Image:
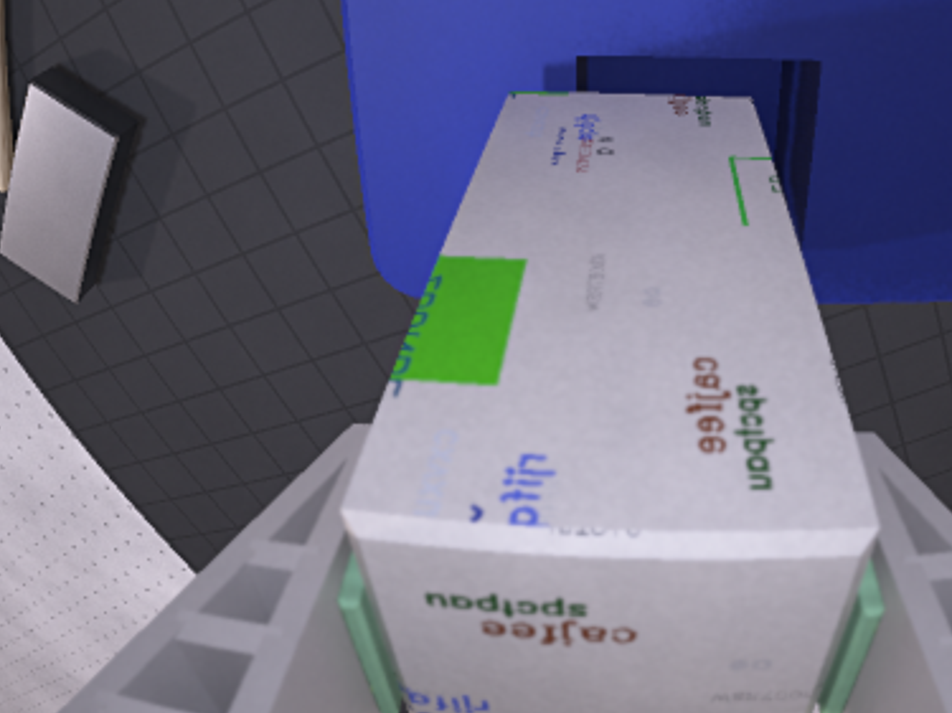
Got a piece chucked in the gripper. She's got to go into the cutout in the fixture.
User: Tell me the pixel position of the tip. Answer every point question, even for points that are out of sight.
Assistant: (628, 198)
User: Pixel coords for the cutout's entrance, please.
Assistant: (695, 170)
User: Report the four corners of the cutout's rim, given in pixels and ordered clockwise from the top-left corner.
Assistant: (576, 55), (821, 60), (799, 271), (579, 269)
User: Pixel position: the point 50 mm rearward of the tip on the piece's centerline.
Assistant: (617, 438)
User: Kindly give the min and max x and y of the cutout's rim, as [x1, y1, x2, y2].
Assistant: [576, 55, 821, 271]
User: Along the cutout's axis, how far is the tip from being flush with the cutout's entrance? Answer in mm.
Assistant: 8.5 mm
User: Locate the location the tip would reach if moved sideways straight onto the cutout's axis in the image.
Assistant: (699, 194)
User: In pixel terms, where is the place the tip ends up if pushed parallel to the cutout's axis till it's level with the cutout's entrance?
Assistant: (628, 173)
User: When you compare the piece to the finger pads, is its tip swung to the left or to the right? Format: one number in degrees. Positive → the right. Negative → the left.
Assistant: 1
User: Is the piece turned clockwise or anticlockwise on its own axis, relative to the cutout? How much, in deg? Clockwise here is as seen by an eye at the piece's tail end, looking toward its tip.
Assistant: Clockwise, 1°
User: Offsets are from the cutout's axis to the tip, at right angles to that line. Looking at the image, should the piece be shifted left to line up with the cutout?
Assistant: No
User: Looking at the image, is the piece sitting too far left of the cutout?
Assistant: Yes
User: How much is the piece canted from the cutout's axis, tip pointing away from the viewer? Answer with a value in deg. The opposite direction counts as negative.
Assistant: -1
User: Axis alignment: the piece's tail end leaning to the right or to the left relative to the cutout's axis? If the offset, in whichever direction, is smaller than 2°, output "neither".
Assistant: neither
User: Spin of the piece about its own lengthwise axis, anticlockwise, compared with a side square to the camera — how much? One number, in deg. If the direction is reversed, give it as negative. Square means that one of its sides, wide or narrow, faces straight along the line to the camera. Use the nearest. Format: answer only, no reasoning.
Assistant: 1
